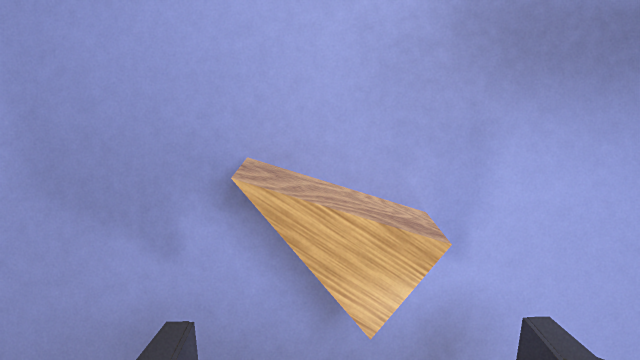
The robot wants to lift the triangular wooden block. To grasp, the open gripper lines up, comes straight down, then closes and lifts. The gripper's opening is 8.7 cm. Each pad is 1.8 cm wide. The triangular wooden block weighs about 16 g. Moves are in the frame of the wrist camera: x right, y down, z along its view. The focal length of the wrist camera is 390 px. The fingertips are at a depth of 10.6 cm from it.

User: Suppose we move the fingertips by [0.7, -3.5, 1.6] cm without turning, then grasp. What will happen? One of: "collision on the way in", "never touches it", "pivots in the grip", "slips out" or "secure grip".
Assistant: secure grip
